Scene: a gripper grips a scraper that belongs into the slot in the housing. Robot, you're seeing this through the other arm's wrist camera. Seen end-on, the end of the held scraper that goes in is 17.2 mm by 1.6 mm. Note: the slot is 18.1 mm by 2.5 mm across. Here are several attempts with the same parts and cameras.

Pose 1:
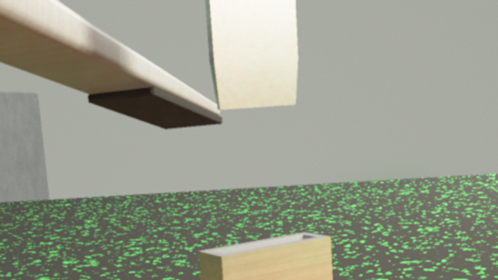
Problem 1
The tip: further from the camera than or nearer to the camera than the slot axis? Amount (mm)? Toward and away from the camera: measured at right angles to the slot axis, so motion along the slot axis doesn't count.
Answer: 0.0 mm
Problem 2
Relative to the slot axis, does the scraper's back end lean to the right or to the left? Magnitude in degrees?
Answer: 0.0°
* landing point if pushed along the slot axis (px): (265, 243)
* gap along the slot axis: 23.9 mm

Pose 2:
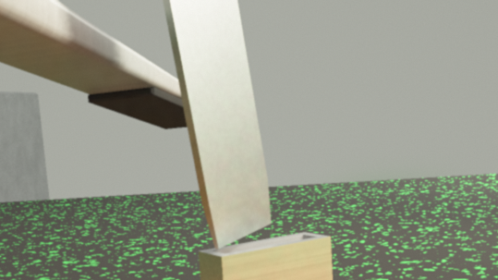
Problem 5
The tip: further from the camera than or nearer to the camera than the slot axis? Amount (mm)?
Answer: further, 0.7 mm
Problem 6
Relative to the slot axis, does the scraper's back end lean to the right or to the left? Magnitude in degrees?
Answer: left, 6.3°
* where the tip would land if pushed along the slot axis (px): (244, 244)
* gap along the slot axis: 1.6 mm

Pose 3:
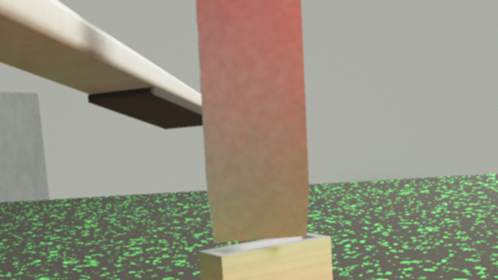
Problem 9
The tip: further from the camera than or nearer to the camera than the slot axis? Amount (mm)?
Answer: nearer, 5.7 mm
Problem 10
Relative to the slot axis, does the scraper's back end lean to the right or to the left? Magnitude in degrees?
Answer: right, 0.5°
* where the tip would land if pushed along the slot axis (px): (261, 249)
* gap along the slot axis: 1.8 mm

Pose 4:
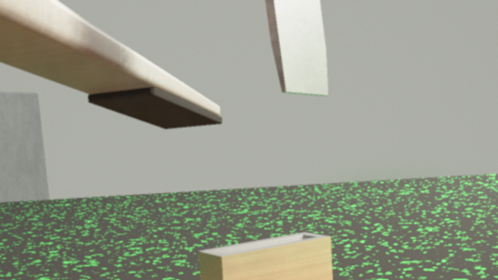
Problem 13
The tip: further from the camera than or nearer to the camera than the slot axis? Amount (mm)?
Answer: nearer, 4.7 mm
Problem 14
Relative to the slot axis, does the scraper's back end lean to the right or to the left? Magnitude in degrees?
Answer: left, 4.6°
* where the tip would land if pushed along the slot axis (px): (313, 245)
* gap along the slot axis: 25.5 mm
